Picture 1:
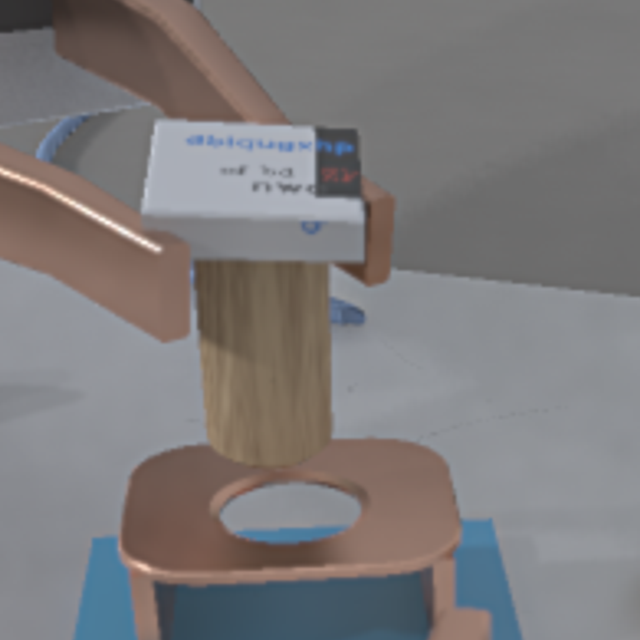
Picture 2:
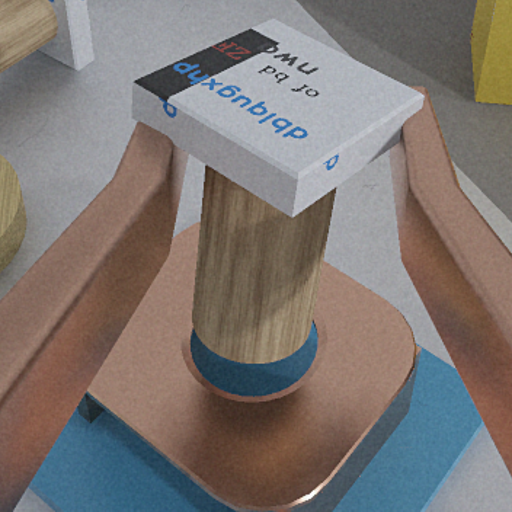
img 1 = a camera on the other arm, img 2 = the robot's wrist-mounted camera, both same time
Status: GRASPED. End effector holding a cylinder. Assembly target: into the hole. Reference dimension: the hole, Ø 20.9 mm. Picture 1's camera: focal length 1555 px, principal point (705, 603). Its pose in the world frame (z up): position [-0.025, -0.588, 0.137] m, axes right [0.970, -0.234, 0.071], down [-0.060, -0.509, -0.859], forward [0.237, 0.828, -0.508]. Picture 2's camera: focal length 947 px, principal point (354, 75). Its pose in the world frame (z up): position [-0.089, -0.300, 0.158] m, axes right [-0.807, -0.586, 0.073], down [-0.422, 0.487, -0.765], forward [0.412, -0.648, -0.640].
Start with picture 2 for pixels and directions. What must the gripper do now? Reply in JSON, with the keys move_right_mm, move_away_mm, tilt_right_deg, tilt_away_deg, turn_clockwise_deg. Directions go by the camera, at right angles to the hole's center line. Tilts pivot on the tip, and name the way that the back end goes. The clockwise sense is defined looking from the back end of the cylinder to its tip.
{"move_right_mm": 0.6, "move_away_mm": 4.4, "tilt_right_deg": -5, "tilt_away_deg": -9, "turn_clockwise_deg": 0}
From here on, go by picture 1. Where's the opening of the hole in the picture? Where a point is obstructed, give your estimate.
(290, 504)
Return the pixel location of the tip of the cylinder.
(270, 441)
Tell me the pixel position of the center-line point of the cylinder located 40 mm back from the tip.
(257, 194)
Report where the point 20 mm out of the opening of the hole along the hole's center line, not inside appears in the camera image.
(282, 381)
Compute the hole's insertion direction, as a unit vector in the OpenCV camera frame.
[-0.07, 0.86, 0.51]
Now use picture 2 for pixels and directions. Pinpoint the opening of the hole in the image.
(254, 336)
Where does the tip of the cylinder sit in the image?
(251, 326)
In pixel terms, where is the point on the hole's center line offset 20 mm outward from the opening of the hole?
(255, 257)
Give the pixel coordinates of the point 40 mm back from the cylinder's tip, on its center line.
(280, 111)
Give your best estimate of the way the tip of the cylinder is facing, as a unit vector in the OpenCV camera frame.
[-0.15, 0.85, 0.51]
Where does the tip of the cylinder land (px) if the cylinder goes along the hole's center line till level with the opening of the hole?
(250, 359)
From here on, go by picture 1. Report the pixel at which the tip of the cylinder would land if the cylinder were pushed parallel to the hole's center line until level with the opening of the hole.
(274, 494)
